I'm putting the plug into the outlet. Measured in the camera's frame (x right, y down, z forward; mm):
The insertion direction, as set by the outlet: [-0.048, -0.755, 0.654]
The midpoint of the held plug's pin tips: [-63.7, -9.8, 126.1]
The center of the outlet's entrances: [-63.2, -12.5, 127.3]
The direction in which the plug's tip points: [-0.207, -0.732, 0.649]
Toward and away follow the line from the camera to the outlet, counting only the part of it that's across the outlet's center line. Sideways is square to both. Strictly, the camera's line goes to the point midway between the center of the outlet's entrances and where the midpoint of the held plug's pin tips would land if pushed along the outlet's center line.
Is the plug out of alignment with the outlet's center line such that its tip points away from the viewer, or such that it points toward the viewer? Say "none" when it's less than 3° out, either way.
Away

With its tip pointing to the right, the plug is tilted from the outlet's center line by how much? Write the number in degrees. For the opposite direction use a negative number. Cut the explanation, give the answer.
-7

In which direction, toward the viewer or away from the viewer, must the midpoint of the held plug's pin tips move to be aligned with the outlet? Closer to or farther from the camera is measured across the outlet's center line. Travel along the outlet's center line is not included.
Toward
